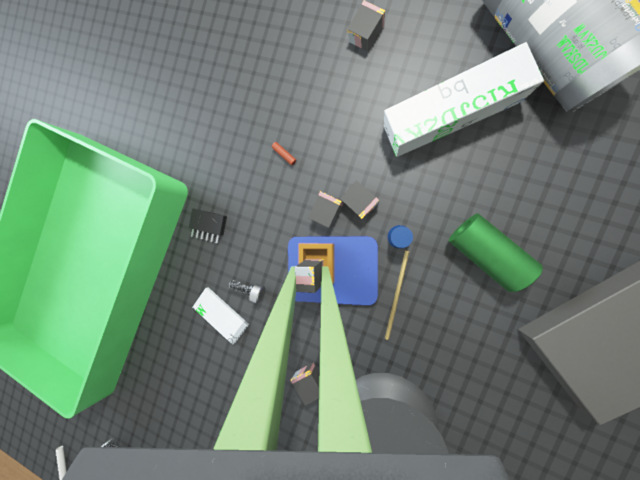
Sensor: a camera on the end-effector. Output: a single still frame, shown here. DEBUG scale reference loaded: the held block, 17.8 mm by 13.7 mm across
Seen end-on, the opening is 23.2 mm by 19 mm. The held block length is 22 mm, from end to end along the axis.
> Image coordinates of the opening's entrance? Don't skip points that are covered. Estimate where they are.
(315, 263)

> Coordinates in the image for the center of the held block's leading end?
(315, 270)

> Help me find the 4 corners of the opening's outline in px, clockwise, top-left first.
(302, 248), (327, 248), (327, 279), (303, 278)

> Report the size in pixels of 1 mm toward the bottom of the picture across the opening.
1.3

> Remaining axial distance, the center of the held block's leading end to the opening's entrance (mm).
Can't tell exactly from nearly end-on: roughly 0 to 8 mm. A look from the side would settle it.

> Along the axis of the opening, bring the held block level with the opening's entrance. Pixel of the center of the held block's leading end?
(315, 270)

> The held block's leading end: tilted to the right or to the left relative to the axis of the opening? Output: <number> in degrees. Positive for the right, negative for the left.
5

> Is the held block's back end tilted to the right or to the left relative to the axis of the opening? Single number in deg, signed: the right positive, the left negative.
-5

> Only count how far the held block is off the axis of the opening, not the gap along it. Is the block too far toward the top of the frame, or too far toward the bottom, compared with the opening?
Too far toward the bottom

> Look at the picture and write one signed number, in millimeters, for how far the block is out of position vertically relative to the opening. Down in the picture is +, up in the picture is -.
+5 mm

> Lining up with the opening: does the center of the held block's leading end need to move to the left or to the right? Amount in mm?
1 mm left

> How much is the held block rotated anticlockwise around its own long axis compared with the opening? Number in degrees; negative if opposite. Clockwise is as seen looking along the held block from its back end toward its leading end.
0

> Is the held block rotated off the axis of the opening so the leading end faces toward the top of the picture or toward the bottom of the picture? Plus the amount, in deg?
8° up

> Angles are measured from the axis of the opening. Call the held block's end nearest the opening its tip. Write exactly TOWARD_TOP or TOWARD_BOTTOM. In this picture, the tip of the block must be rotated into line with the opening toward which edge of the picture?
TOWARD_BOTTOM

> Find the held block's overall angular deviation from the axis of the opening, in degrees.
10
